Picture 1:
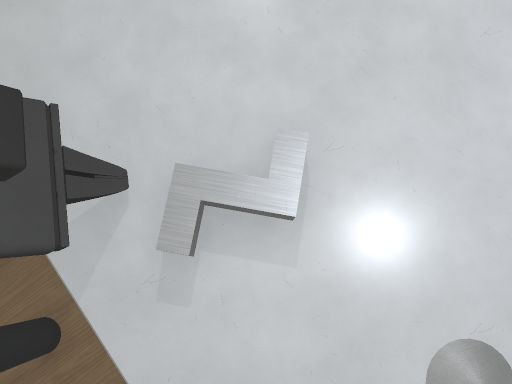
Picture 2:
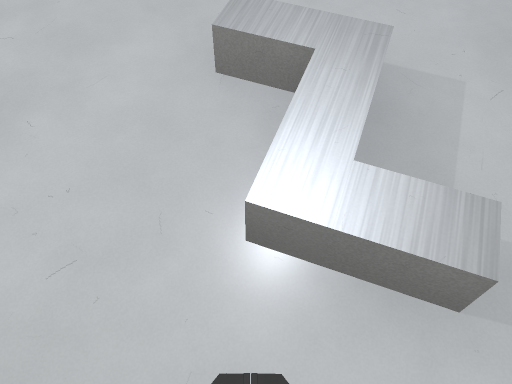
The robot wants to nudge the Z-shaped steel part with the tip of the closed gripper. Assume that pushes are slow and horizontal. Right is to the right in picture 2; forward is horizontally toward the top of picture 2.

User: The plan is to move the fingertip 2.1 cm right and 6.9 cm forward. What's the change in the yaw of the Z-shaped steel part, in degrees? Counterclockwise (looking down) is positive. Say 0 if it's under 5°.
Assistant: 0

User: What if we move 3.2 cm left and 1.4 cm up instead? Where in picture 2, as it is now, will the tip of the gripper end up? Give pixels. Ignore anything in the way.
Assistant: (120, 367)

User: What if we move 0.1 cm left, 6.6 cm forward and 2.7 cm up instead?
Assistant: (248, 128)
